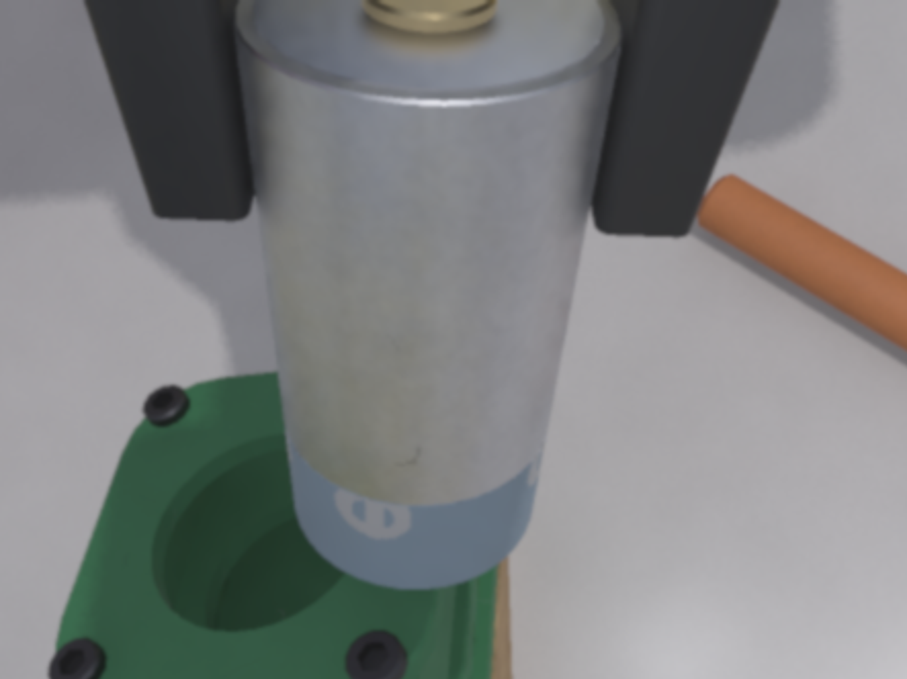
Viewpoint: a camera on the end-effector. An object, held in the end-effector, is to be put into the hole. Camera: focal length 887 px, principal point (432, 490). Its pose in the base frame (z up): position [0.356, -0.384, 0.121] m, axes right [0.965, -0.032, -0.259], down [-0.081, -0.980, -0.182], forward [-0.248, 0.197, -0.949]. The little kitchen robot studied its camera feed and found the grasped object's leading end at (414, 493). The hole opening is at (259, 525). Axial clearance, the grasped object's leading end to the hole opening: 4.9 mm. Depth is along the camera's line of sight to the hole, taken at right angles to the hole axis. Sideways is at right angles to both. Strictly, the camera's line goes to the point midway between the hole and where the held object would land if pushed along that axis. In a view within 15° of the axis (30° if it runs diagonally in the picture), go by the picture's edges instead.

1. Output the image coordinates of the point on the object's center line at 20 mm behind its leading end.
(418, 352)
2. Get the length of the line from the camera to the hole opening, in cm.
10.8 cm
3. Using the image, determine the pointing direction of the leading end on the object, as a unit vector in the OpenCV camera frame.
[-0.04, 0.65, 0.76]
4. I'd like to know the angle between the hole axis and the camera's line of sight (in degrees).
42
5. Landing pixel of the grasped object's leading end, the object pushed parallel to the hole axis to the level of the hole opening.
(425, 517)
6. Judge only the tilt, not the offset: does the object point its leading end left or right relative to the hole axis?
left
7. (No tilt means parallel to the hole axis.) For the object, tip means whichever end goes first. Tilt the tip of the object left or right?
Right
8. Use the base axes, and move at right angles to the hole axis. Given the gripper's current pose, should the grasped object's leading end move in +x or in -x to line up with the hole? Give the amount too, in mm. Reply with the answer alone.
21 mm -x
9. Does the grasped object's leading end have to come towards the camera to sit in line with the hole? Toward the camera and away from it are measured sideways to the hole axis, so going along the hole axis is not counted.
no
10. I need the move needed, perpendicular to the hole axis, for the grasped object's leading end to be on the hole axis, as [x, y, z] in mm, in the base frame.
[-20.7, 0.6, -0.1]
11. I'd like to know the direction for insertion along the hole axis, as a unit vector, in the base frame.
[-0.01, -0.41, -0.91]
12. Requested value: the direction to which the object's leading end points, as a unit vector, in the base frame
[-0.27, -0.49, -0.83]
